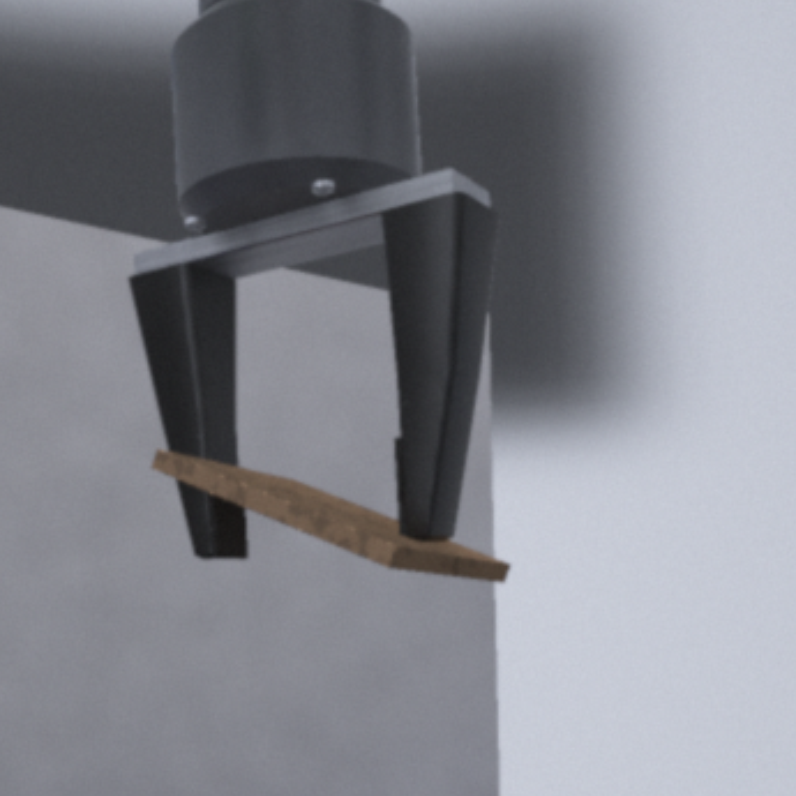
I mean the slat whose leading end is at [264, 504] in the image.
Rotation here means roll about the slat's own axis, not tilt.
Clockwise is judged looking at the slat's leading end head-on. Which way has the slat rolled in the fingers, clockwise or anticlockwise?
clockwise

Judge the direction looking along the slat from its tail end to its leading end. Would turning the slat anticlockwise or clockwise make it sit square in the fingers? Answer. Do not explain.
clockwise
